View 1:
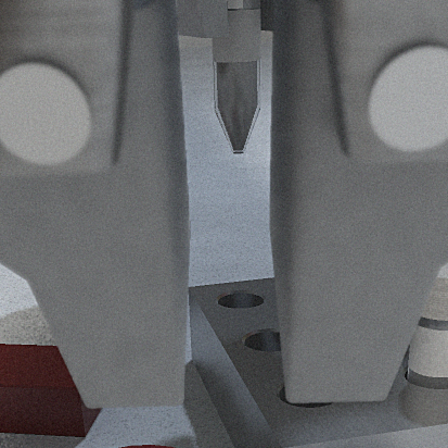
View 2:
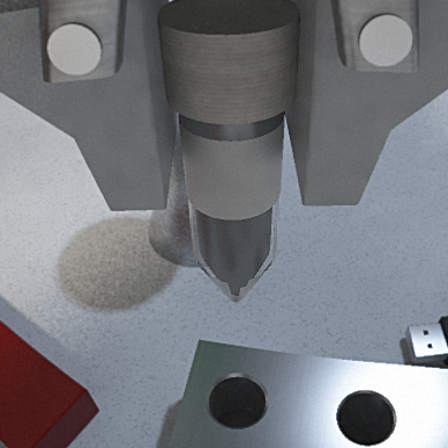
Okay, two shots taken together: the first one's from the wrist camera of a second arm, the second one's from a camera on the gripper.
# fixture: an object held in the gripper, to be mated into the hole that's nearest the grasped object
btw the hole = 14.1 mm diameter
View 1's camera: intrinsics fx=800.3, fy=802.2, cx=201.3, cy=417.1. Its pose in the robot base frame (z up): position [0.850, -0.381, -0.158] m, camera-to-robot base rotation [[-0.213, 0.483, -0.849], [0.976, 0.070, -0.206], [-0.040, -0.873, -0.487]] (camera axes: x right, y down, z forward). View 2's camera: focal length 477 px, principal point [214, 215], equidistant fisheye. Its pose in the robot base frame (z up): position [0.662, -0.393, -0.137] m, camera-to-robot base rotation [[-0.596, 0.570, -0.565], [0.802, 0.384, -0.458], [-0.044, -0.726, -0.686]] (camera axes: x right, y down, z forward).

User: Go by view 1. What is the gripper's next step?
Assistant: It's lined up and straight, so push it straight in.

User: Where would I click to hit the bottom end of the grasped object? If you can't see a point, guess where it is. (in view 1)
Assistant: [238, 152]

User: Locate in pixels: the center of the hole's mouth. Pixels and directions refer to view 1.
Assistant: [240, 299]

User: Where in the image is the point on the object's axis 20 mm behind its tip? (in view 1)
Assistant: [237, 75]

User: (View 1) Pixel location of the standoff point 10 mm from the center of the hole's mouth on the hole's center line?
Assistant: [240, 267]

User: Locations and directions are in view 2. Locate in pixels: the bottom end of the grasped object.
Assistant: [235, 294]

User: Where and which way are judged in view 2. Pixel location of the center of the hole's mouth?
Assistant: [237, 400]

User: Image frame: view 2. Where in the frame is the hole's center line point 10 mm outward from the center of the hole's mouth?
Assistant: [237, 382]

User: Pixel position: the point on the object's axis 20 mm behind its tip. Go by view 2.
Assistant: [234, 207]

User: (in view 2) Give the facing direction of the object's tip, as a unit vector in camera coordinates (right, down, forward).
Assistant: [0.04, 0.73, 0.68]

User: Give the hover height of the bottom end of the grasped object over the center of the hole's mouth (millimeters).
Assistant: 43.2

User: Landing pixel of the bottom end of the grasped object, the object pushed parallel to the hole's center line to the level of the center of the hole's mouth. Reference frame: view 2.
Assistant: [237, 400]

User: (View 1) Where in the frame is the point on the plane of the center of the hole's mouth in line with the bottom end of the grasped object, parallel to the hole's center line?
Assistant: [240, 299]
